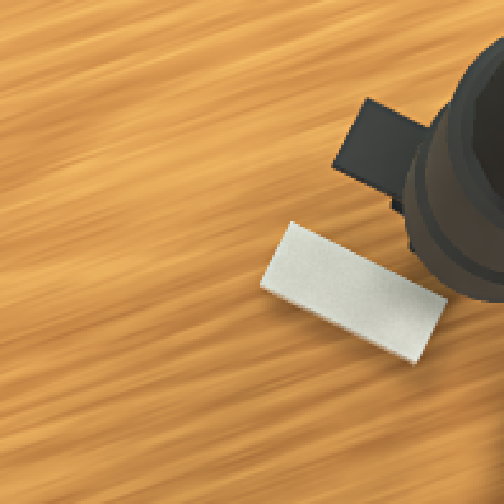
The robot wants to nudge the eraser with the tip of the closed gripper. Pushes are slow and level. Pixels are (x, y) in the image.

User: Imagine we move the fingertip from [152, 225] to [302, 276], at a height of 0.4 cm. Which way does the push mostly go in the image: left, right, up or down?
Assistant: right

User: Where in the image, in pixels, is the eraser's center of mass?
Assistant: [353, 293]

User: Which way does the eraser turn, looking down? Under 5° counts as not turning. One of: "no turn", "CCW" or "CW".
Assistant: no turn
